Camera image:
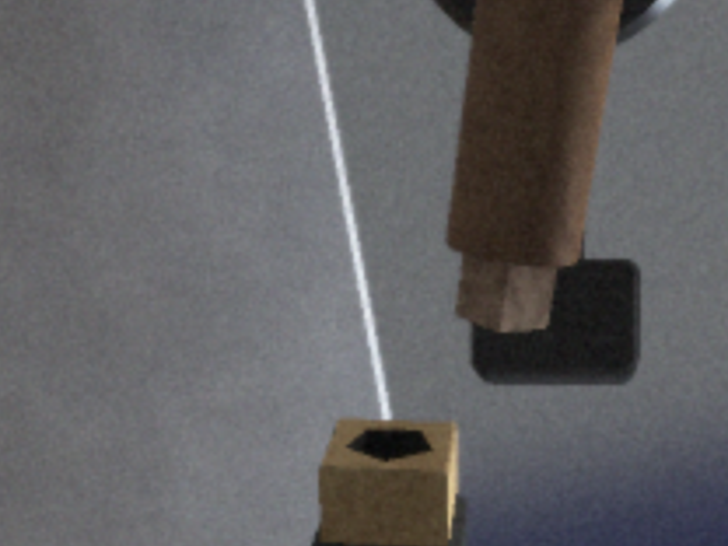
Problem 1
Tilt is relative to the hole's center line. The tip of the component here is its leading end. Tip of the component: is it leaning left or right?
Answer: Left.
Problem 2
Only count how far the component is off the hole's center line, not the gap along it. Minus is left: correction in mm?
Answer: -12.7 mm
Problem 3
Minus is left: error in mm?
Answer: 12.7 mm
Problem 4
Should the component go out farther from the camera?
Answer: Yes
